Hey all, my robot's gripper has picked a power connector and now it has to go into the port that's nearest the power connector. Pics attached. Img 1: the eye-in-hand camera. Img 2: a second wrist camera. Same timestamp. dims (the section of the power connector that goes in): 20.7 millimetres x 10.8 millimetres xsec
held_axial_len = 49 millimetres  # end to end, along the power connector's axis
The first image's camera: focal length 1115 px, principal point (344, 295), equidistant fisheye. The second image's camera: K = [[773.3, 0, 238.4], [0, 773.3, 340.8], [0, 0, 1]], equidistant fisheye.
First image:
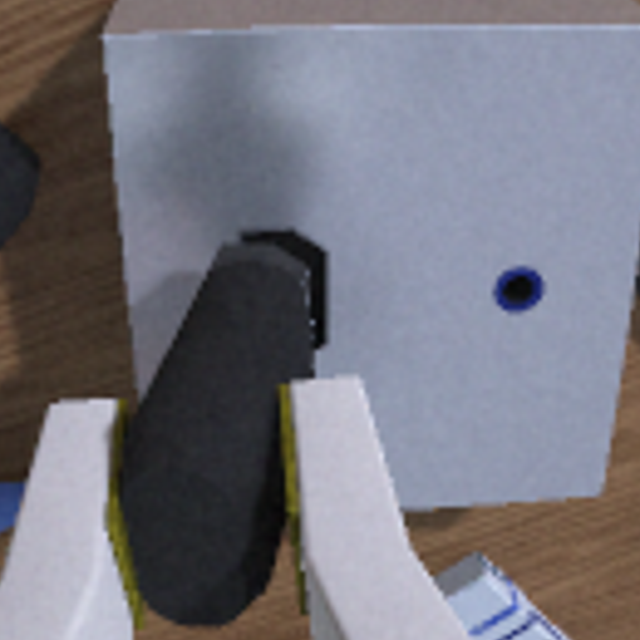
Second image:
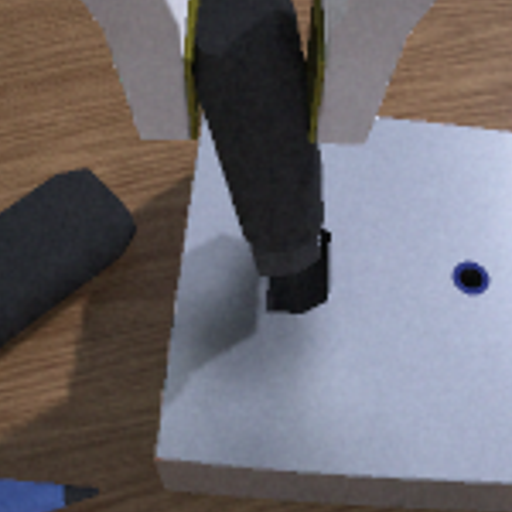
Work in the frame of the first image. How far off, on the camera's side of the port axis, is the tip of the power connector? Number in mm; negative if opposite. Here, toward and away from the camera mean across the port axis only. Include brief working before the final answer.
The first image: tip at (270, 314), port at (286, 299)
The second image: tip at (290, 227), port at (299, 263)
Let g be the gap along the axis, d the offset away from the first image's camera, and s the offset to the right in the first image
s ≈ -2.2 mm
In the first image it looks 1.8 mm out along the axis: 0.49 g + 0.87 d + 0.01 s = 1.8
In the second image it looks 6.2 mm out along the axis: 0.52 g - 0.85 d + 0.08 s = 6.2
Solving: g = 8.2 mm, d = -2.5 mm
=> 2.5
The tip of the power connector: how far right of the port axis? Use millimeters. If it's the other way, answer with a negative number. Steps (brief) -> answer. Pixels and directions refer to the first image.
Tip at (270, 314), port at (286, 299)
Gap along the axis ≈ 8.1 mm
Pushed straight in, it lands at (269, 284)
Its miss has a component of 15.9 px left
Scale that way ≈ 7.23 px/mm
Offset = 15.9 / 7.23 = 2.2 mm
=> -2.2
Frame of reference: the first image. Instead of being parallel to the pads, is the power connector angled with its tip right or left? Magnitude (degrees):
11° right
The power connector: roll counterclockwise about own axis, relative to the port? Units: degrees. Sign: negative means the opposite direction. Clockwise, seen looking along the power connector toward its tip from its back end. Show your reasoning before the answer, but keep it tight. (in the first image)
Across its tip, its midline runs from (230, 314) to (311, 314)
Matched to the port, that would run from (230, 312) to (311, 316)
So it's rolled about 3° counterclockwise
=> 3
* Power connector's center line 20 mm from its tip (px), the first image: (241, 393)
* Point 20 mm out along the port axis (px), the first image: (292, 379)
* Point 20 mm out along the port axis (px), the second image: (307, 201)
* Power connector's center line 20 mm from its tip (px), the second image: (273, 153)
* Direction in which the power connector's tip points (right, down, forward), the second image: [0.19, 0.48, 0.86]
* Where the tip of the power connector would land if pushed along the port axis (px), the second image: (288, 251)
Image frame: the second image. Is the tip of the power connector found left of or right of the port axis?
Left
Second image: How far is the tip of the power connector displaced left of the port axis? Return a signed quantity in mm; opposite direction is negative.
2.4
